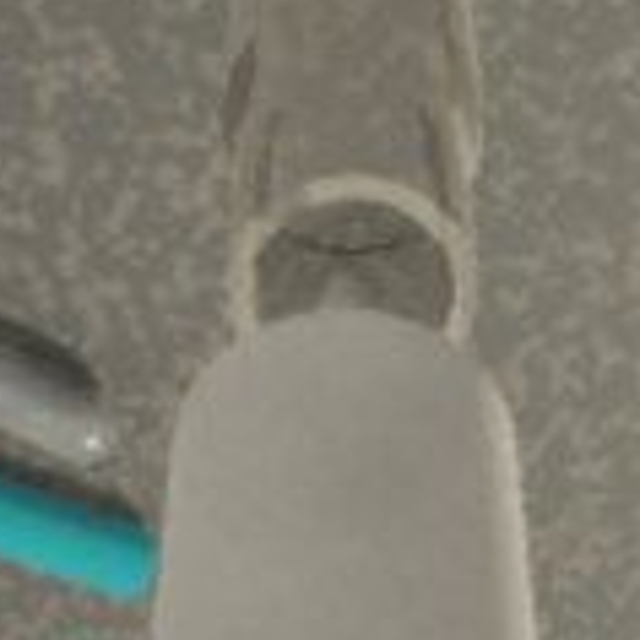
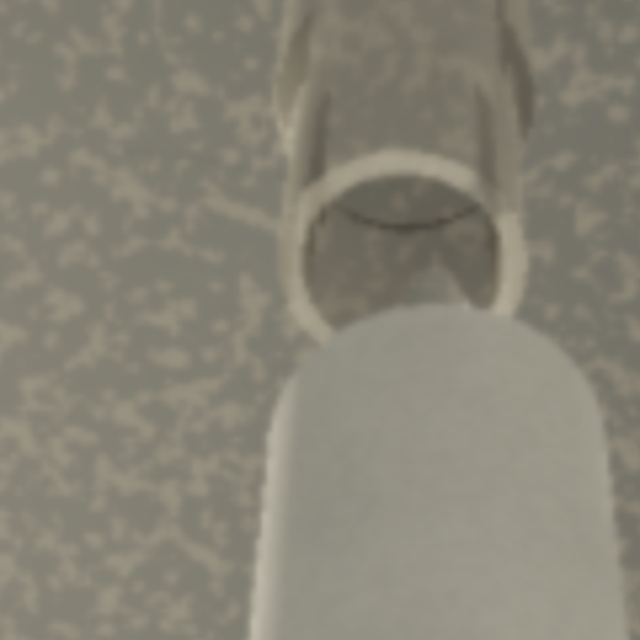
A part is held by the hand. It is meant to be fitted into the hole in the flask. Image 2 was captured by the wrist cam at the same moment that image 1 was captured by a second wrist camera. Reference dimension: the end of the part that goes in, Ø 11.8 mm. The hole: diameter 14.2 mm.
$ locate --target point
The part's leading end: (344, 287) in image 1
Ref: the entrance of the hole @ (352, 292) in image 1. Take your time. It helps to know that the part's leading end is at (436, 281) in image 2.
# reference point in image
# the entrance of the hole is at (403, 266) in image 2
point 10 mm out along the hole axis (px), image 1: (352, 367)
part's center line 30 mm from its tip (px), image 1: (343, 546)
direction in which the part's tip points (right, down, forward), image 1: [0.00, -0.62, 0.79]
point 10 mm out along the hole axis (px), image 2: (401, 339)
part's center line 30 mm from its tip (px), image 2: (438, 537)
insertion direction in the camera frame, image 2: [0.00, -0.62, 0.79]
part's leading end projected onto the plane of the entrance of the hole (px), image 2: (436, 255)
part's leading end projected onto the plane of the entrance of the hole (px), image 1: (344, 261)
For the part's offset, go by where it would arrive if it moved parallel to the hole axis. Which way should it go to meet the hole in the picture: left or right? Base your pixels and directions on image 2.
Left
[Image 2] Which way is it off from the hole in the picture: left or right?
Right
